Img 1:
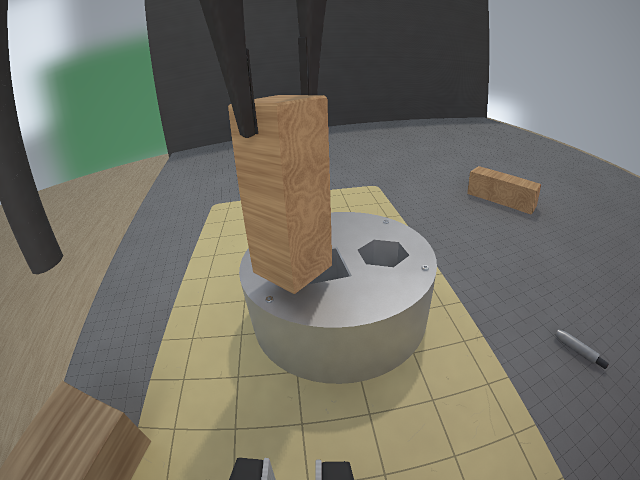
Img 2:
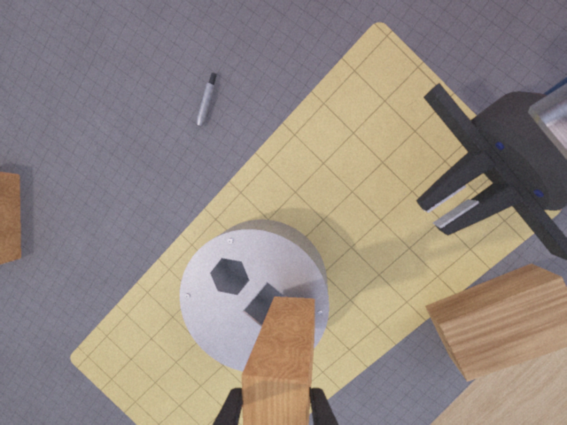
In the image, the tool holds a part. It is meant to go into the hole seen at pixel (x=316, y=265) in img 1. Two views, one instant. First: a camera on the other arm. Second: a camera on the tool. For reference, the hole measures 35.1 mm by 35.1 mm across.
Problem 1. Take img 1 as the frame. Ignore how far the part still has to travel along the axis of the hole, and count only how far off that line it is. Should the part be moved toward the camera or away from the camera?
away from the camera

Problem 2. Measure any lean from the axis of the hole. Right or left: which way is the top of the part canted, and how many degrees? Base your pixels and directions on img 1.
Right, 2 degrees

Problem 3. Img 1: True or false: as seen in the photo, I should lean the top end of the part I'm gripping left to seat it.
True

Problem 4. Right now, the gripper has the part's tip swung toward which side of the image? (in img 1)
Left

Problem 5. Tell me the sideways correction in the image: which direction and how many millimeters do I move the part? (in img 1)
Right, 16 mm
